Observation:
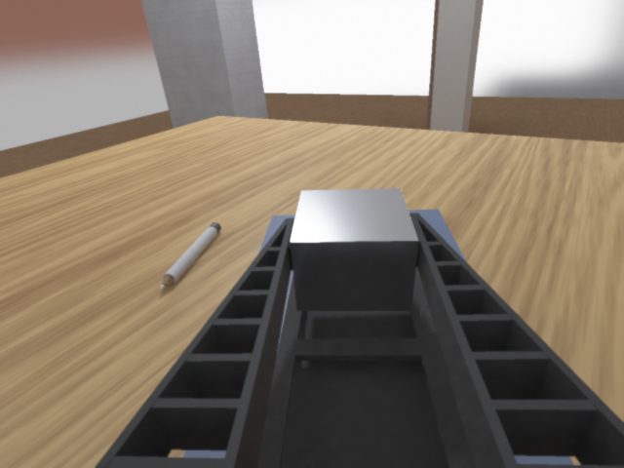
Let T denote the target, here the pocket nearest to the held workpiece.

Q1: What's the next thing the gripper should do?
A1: It's lined up and straight, so guide it straight in.

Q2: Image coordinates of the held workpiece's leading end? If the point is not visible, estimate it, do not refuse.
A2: (351, 276)

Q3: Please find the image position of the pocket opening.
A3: (355, 300)

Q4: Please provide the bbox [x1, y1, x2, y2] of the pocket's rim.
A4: [297, 269, 418, 338]

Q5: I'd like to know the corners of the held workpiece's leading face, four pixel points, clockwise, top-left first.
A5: (305, 249), (396, 248), (411, 311), (296, 310)

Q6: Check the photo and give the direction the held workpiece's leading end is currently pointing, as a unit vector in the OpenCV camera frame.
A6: [0.05, 0.86, 0.50]

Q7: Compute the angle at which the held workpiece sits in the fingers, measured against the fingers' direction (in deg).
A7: 90°

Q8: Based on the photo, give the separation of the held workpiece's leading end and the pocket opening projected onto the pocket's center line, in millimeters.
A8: 14.6 mm

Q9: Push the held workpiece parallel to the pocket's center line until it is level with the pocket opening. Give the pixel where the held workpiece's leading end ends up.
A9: (352, 298)
